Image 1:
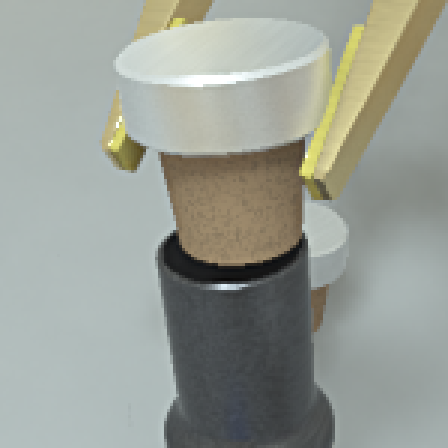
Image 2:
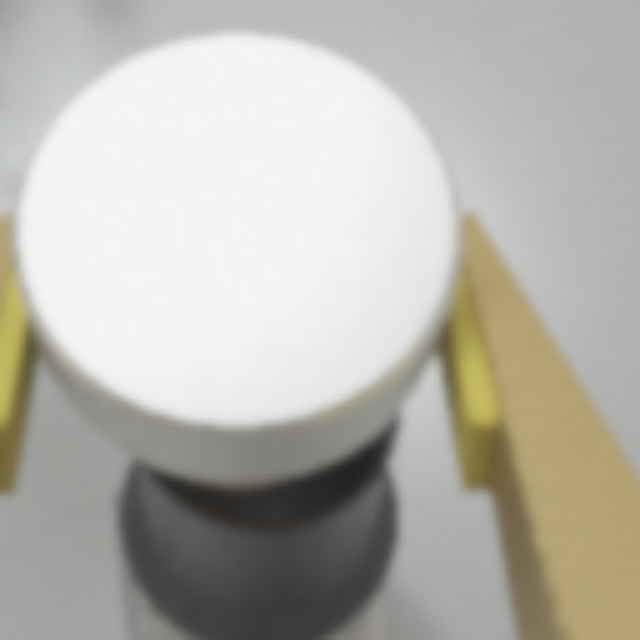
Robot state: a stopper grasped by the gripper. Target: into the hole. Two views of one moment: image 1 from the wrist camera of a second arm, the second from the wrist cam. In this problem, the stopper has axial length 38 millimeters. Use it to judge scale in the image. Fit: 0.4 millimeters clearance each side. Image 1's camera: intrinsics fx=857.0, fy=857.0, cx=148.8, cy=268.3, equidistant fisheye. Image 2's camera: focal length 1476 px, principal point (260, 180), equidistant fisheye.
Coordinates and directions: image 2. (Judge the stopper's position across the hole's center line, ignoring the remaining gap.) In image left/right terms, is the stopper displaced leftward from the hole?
Yes
